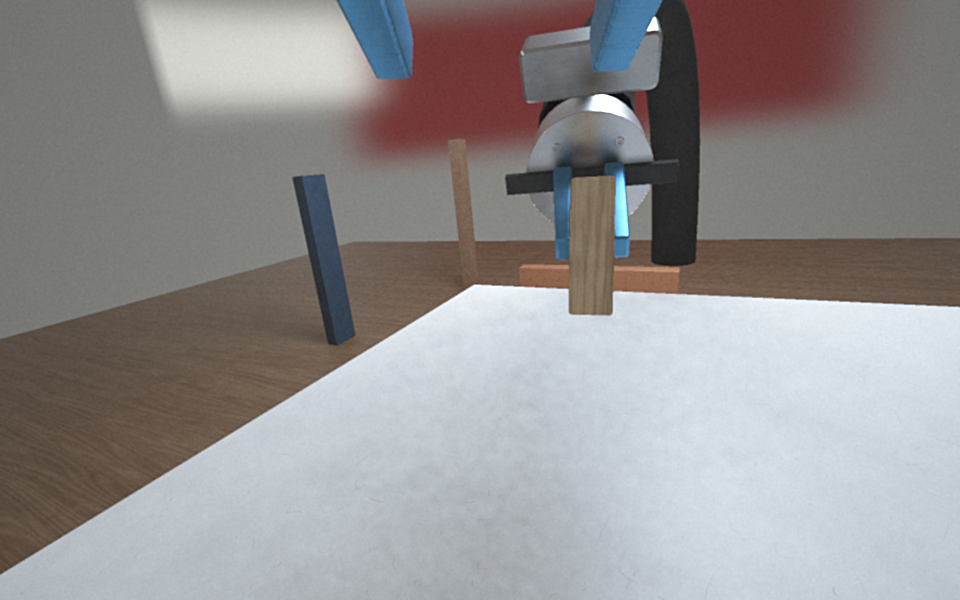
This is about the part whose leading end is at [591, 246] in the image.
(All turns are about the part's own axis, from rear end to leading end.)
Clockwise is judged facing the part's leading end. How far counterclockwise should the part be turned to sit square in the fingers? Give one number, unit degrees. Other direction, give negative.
2

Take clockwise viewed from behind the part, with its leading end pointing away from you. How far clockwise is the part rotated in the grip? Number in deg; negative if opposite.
-2

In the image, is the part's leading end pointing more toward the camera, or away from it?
toward

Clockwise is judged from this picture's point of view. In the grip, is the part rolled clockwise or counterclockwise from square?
clockwise

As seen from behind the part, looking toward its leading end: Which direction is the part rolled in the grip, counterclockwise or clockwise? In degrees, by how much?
counterclockwise, 2°
